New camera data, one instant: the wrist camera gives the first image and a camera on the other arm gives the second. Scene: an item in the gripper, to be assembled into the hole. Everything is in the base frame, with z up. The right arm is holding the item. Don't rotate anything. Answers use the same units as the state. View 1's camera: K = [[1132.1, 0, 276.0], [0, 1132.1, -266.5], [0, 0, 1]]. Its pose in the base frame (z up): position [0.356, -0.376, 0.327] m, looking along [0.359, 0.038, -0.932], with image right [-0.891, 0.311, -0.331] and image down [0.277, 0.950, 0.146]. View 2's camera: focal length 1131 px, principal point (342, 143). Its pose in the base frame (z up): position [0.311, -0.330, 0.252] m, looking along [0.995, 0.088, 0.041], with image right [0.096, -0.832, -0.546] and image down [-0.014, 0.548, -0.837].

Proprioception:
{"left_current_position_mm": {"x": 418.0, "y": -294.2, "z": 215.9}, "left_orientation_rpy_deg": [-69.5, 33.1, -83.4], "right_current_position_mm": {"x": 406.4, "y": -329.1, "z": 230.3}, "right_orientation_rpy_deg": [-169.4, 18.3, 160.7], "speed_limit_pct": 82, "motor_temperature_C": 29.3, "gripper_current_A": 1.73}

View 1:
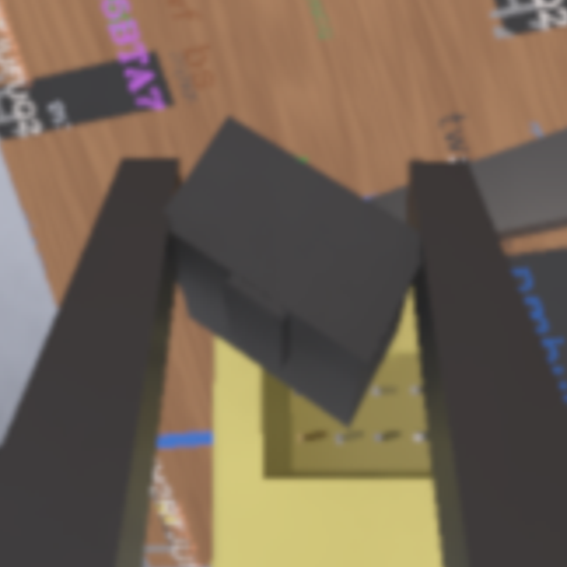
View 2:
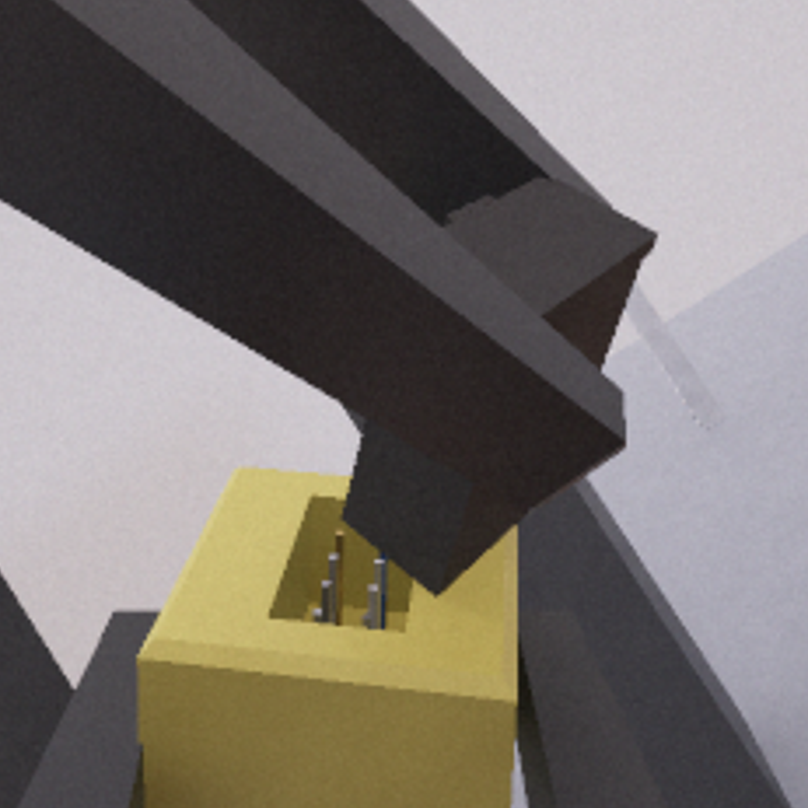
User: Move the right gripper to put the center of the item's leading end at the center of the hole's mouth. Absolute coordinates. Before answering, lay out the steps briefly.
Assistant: Now at {"x": 406.4, "y": -329.1, "z": 230.3}
Move by {"x": -4.5, "y": 9.4, "z": 1.9}
x: 406.4 - 4.5 = 401.9
y: -329.1 + 9.4 = -319.7
z: 230.3 + 1.9 = 232.2
=> {"x": 401.9, "y": -319.7, "z": 232.2}

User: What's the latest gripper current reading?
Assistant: 1.73 A
